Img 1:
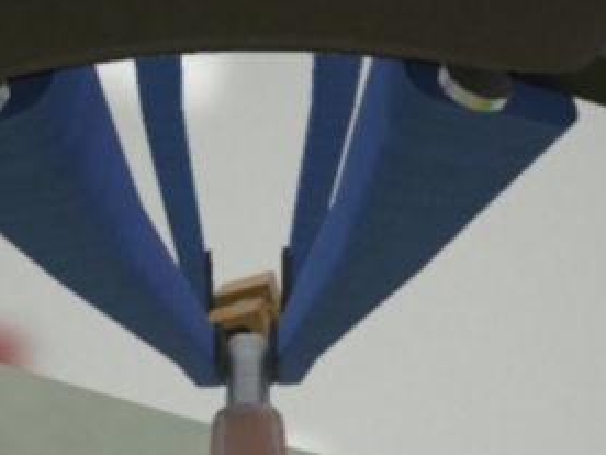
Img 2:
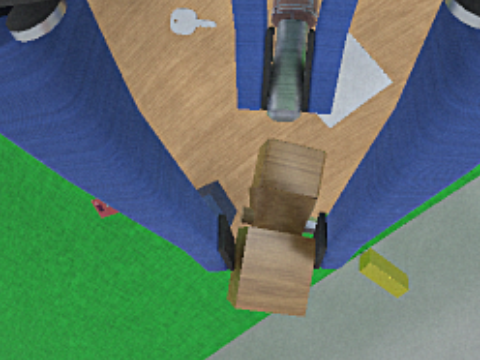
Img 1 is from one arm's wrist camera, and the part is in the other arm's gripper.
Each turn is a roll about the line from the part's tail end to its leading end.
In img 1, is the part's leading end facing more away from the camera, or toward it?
toward

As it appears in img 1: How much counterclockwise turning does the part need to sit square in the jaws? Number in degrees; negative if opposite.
-14

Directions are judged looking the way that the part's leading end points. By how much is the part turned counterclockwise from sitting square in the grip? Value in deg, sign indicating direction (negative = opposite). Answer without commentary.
-14

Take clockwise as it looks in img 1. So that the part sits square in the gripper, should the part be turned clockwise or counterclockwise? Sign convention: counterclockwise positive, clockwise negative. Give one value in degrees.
-14
